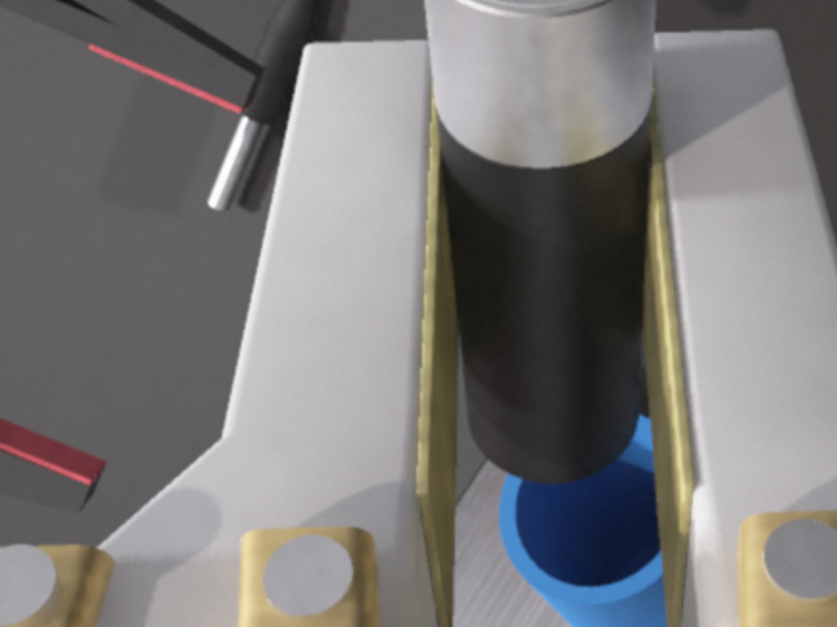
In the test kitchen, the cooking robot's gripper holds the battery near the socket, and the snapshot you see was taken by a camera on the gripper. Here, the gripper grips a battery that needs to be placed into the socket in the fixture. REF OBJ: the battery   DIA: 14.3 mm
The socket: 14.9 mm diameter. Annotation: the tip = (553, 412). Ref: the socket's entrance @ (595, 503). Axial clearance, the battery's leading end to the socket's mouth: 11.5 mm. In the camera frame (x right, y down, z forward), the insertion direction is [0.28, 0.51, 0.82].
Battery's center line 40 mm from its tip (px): (542, 57)
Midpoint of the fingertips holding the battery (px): (544, 137)
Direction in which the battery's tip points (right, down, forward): [0.02, 0.68, 0.73]
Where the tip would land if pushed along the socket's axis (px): (589, 461)

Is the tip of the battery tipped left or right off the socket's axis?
Left

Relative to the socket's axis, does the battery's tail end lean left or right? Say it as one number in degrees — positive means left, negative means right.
-15

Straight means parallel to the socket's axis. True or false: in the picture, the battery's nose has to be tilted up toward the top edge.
True

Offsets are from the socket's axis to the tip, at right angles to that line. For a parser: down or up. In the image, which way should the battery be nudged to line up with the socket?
down

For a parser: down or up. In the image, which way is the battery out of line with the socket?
up
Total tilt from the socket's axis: 19°
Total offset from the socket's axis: 4.0 mm
